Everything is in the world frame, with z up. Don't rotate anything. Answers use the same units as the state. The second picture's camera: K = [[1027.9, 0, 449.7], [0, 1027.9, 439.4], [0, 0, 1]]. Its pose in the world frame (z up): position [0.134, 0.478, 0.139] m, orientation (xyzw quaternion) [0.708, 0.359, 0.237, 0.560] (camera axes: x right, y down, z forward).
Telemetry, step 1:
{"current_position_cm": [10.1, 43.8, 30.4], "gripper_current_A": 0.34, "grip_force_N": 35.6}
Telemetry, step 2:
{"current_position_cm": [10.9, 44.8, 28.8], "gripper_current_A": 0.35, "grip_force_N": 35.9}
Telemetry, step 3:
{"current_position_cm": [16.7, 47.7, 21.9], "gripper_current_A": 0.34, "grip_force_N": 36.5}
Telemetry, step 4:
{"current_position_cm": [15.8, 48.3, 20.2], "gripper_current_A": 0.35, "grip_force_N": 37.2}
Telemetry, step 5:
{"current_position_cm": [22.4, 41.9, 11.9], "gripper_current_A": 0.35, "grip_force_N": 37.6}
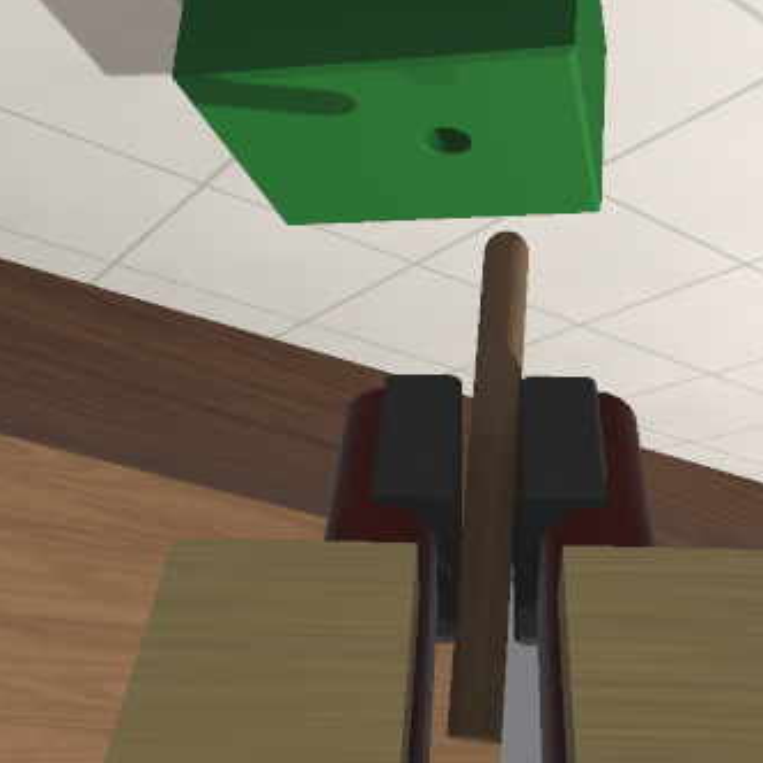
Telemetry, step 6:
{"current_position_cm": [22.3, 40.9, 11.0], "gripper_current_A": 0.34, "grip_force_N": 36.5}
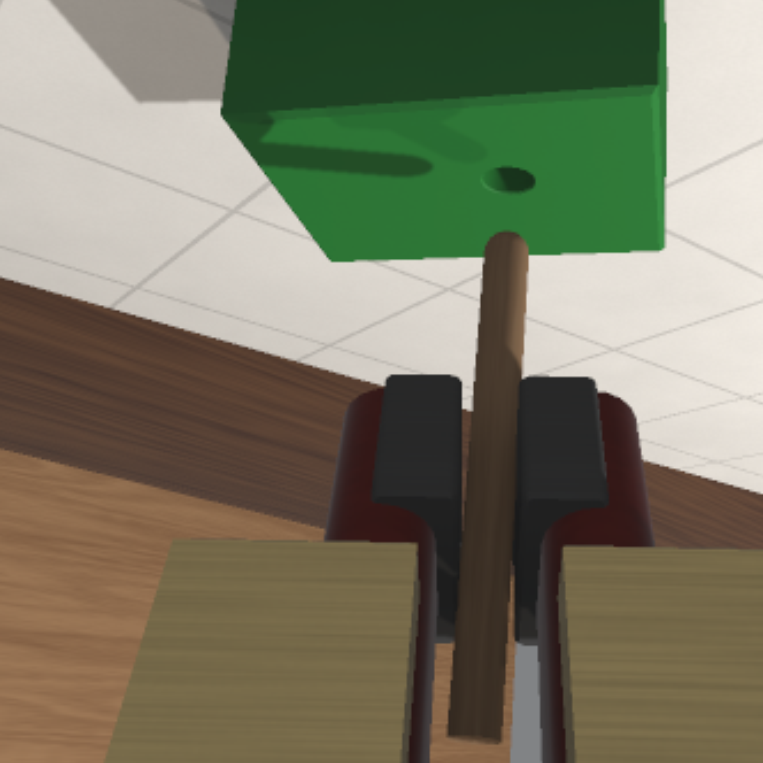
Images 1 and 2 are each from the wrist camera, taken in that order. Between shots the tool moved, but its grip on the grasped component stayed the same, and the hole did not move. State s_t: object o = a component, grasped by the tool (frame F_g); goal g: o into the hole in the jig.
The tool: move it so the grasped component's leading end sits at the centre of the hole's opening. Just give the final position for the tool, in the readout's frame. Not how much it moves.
[22.5, 40.7, 10.1]

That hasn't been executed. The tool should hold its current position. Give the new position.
[22.3, 40.9, 11.0]

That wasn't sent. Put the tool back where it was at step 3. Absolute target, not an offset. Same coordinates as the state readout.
[16.7, 47.7, 21.9]
